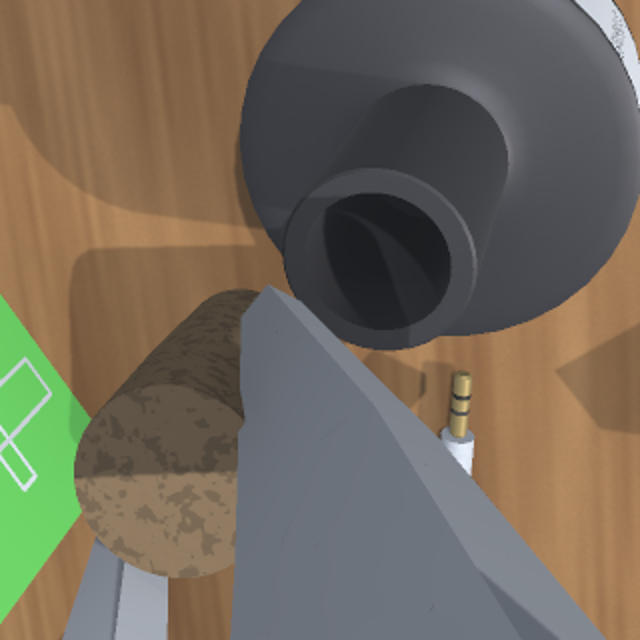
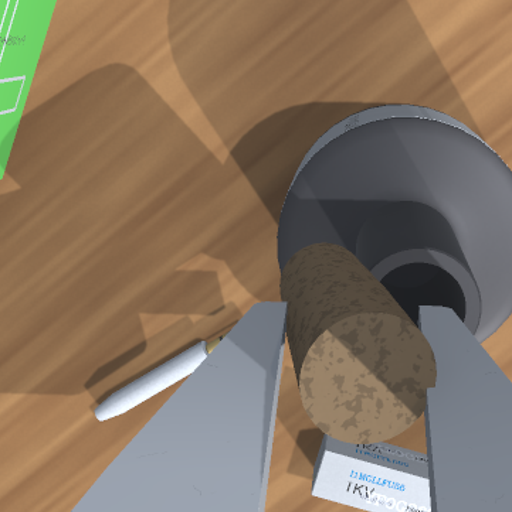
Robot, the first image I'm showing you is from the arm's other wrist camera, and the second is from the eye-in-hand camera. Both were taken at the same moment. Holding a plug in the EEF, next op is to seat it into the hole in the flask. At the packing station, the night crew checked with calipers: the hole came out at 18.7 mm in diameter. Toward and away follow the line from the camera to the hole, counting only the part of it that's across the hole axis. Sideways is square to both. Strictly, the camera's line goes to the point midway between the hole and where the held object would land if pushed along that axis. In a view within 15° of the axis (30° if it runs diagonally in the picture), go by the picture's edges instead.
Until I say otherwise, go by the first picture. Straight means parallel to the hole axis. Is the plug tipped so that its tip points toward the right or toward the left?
Its tip points toward the left.
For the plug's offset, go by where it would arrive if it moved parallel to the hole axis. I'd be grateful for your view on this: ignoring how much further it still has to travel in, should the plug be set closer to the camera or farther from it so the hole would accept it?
closer
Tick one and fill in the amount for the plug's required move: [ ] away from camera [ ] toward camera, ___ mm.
Toward camera, 17.4 mm
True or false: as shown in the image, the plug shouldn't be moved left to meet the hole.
True
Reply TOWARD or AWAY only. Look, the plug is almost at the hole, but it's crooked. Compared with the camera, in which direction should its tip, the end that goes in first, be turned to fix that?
TOWARD
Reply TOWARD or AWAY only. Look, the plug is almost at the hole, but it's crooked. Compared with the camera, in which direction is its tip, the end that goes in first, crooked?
AWAY
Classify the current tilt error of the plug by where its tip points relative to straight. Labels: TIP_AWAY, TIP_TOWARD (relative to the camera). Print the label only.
TIP_AWAY
